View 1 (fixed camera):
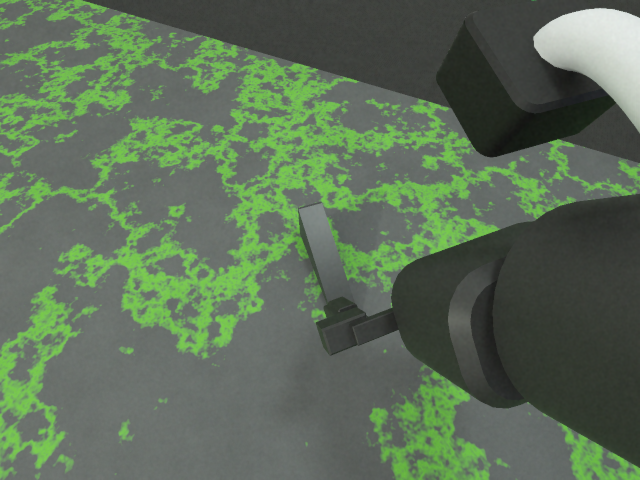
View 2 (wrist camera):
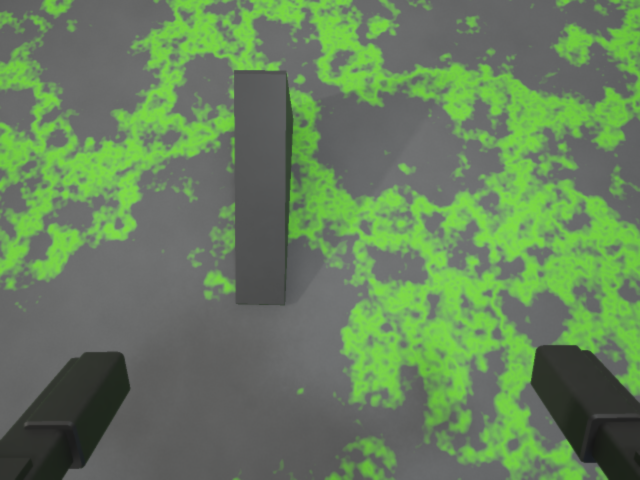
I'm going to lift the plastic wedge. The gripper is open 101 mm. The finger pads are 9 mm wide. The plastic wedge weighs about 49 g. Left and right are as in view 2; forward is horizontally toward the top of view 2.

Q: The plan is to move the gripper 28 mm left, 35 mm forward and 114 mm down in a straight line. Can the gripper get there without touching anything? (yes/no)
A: no
